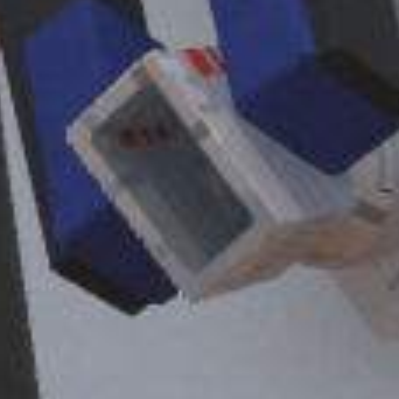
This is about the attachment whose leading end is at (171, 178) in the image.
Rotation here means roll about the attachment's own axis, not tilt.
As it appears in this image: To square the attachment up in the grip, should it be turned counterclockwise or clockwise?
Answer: clockwise
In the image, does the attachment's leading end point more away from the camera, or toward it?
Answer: toward
